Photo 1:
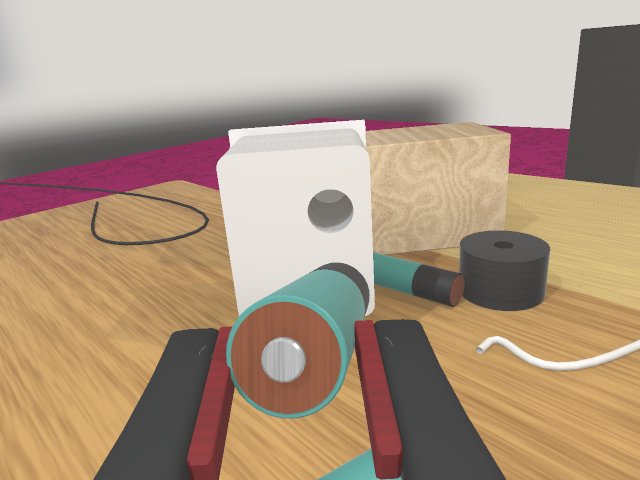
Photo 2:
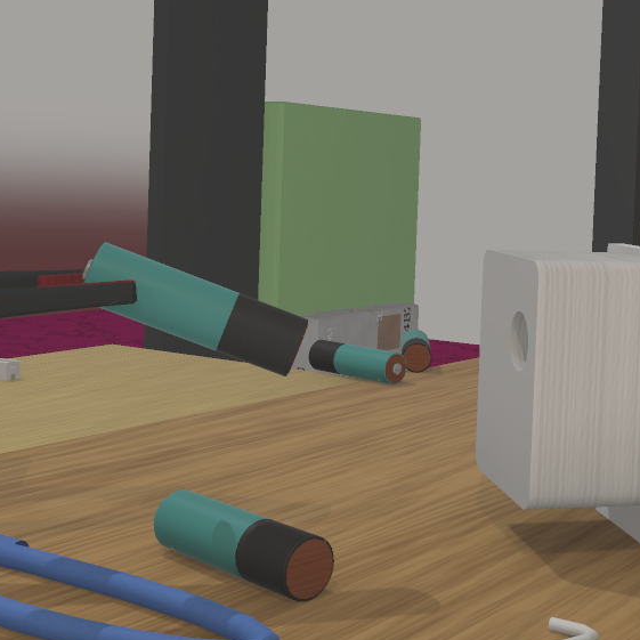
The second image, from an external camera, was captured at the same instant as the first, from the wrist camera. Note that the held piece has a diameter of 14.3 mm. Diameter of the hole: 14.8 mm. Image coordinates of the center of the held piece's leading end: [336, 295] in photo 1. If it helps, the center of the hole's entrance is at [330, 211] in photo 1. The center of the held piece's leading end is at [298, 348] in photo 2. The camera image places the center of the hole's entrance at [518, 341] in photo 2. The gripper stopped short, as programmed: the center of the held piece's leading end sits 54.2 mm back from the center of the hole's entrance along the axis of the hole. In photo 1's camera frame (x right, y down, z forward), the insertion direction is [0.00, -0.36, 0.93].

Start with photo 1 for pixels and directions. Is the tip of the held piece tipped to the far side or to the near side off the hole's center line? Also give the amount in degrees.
Far side, 20 degrees
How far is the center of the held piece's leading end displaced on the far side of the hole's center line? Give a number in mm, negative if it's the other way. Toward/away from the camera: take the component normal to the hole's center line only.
1.7
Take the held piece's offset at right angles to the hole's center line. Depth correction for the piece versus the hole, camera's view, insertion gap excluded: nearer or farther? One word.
nearer
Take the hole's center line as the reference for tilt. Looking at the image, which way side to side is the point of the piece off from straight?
Right
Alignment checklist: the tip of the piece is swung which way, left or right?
right
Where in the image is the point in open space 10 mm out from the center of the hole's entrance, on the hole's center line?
[331, 221]
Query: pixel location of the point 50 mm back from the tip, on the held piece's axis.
[284, 358]
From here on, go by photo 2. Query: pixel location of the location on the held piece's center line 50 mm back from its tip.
[92, 270]
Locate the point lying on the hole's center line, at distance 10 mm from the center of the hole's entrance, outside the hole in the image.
[479, 341]
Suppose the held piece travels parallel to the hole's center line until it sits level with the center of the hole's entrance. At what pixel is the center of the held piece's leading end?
[518, 348]
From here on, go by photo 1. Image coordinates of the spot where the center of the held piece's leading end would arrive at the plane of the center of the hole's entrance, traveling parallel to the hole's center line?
[331, 216]
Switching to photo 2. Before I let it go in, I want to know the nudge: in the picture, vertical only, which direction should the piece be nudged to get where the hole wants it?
Up
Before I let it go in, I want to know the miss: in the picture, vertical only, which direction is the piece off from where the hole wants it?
Down
